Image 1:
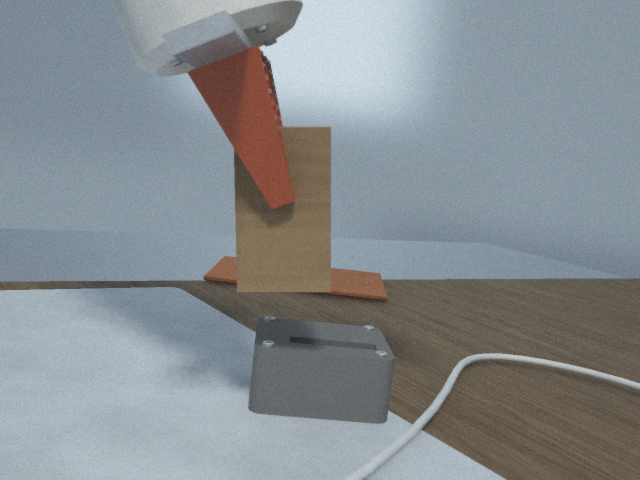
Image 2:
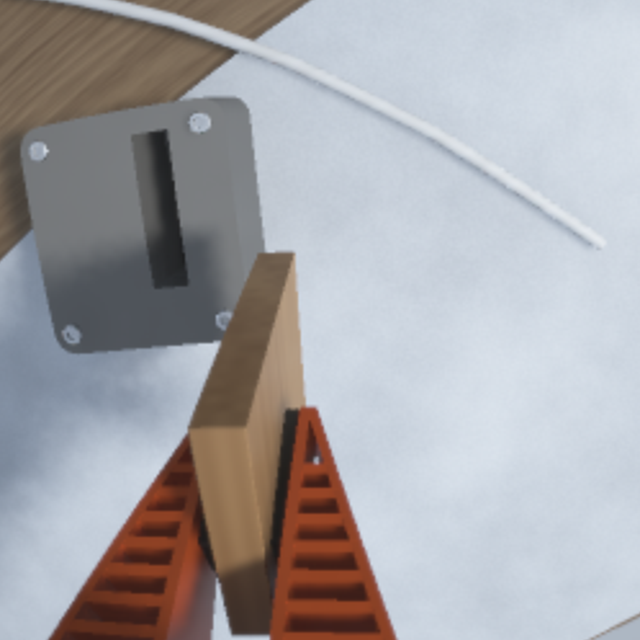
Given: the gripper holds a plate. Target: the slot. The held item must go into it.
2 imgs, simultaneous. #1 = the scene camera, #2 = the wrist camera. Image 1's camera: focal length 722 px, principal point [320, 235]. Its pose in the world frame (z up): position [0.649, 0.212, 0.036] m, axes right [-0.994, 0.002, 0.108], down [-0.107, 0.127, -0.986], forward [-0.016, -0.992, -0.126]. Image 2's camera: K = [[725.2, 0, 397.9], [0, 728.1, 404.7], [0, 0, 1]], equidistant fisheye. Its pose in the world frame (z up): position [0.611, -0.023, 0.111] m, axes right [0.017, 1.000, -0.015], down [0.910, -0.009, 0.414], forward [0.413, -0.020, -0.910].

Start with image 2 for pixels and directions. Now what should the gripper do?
Tilt the plate's rear end 3.0° left and 6.3° up in the image, pivoting on its tip. Twist it 3.6° counterclockwise, as seen from its rear end. Move the plate 32.1 mm left and 21.0 mm up in the image. Then push it straight in.
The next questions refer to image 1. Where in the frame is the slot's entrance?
[333, 343]
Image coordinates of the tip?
[284, 290]
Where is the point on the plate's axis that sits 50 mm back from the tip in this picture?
[283, 152]
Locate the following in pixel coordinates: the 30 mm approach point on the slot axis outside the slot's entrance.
[341, 272]
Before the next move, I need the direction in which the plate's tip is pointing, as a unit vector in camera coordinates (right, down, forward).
[0.00, 0.98, 0.18]
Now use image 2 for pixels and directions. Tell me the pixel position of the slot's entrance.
[159, 210]
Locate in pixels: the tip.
[283, 336]
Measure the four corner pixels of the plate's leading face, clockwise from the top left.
[258, 252], [294, 251], [306, 412], [273, 412]
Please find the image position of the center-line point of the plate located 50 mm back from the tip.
[246, 499]
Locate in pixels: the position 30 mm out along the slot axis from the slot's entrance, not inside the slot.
[108, 238]
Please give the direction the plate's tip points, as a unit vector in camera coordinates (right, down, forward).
[-0.04, -0.51, 0.86]
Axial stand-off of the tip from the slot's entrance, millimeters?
26.8 mm
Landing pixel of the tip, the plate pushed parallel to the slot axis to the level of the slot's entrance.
[302, 297]
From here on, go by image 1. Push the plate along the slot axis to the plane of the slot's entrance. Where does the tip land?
[277, 360]
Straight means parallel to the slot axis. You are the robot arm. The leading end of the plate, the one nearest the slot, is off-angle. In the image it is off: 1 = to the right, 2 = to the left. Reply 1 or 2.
1
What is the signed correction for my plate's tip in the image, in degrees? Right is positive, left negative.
-6.3°
